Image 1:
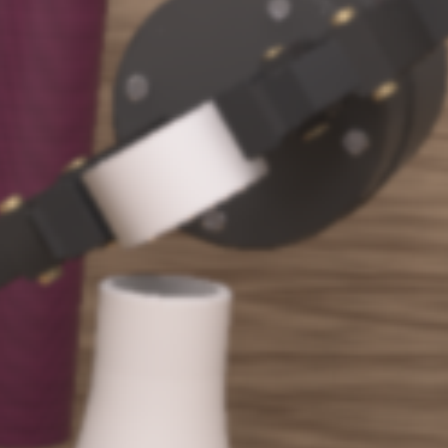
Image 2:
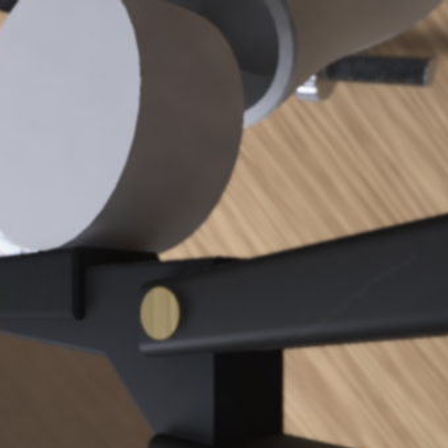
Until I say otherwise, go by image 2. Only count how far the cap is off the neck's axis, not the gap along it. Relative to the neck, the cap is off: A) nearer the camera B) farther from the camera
B
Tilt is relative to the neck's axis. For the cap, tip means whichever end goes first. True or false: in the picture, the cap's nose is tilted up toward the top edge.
False
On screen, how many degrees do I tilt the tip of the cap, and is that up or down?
33.6°, up
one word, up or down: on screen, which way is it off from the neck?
down
